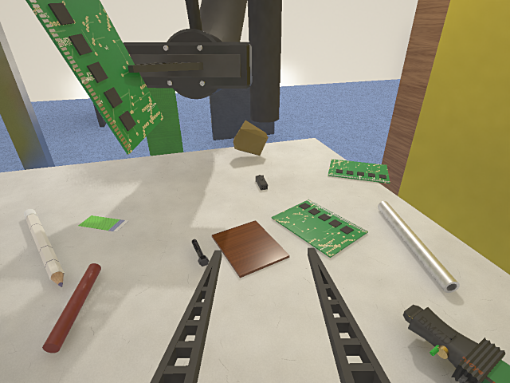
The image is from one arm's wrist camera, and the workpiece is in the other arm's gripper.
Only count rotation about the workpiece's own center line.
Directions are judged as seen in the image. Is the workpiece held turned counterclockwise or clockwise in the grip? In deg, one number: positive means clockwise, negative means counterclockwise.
-19
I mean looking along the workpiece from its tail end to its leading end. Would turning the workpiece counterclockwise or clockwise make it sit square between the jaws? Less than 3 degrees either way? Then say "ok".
counterclockwise
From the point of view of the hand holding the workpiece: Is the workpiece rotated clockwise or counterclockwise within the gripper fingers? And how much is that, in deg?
clockwise, 19 degrees
